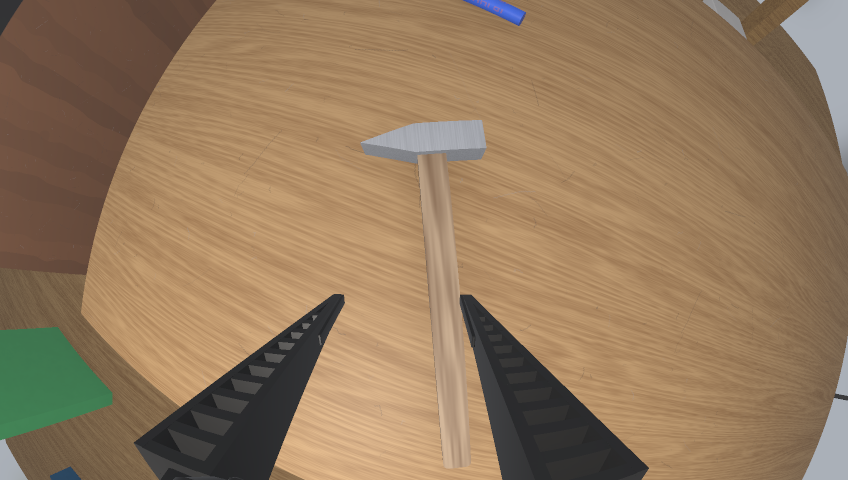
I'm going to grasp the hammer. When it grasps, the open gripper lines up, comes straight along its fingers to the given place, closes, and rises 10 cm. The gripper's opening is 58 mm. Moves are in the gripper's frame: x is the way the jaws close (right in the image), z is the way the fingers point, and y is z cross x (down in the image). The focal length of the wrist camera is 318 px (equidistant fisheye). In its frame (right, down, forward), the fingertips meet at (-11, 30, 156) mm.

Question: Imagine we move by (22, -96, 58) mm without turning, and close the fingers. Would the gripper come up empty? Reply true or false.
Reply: true

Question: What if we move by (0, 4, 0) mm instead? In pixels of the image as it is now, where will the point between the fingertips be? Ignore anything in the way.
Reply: (401, 306)

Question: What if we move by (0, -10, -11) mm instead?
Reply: (399, 288)

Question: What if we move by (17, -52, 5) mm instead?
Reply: (435, 192)

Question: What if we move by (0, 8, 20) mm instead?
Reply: (403, 297)
